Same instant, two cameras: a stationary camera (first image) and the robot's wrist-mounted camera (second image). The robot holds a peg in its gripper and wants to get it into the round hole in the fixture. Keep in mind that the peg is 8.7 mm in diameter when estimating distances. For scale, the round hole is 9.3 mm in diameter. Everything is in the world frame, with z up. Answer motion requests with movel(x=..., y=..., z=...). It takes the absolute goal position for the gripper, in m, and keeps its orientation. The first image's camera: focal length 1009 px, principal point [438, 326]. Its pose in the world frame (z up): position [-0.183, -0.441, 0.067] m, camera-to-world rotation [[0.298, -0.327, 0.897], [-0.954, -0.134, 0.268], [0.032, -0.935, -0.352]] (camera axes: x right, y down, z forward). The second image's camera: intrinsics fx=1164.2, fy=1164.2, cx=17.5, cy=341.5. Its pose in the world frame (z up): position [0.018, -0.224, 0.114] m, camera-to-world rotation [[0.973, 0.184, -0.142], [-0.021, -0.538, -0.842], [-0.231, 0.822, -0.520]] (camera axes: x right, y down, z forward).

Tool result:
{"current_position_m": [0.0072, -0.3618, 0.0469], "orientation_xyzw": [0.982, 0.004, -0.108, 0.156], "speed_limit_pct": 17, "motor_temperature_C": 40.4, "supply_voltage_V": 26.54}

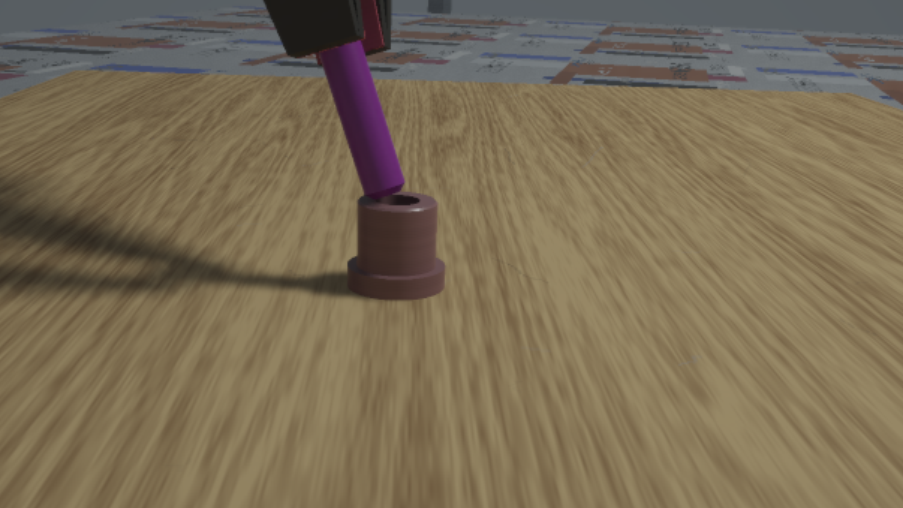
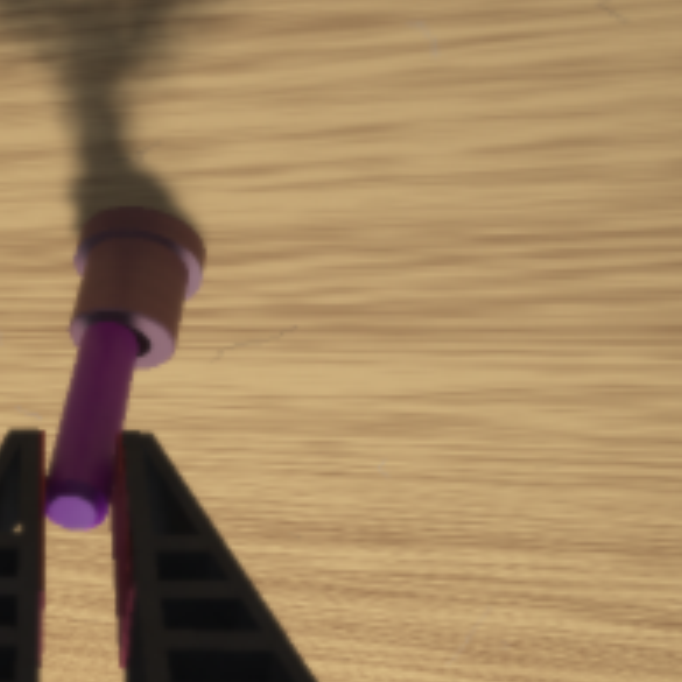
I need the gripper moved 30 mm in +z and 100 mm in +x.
movel(x=0.1072, y=-0.3618, z=0.0769)
